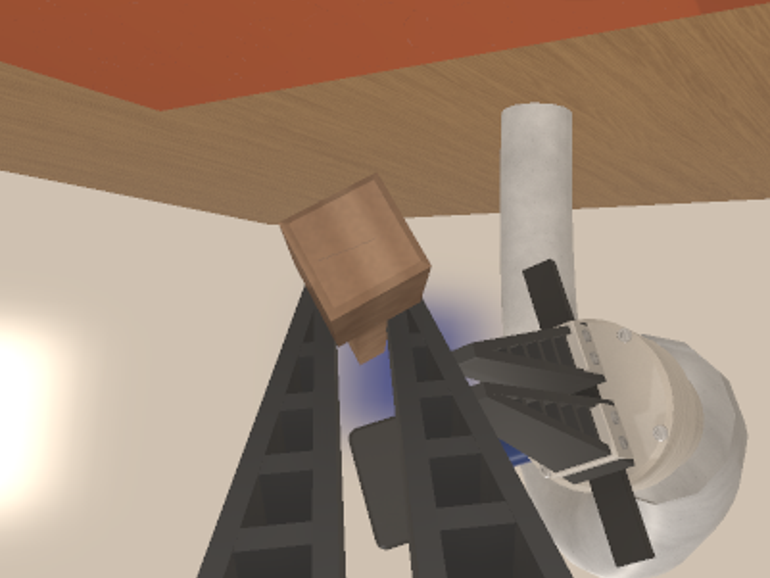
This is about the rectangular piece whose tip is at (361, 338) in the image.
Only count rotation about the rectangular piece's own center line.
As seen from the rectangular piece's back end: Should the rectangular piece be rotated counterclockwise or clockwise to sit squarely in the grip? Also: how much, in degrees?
24° clockwise
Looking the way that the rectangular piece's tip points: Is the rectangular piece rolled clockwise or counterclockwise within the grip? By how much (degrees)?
24° counterclockwise
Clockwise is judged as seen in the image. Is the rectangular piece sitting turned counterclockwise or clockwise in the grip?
Counterclockwise
